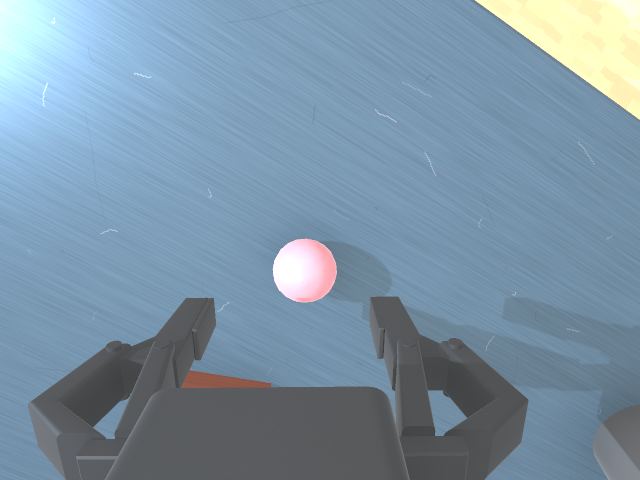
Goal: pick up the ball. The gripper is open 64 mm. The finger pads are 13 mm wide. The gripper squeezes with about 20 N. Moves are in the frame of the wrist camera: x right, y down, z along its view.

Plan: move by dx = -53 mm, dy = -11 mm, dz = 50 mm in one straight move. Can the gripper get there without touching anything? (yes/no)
no

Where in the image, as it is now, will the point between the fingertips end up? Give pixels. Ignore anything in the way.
(199, 274)

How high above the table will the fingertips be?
11 mm

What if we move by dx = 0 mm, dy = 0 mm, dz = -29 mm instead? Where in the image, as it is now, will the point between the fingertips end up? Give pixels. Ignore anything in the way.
(287, 324)
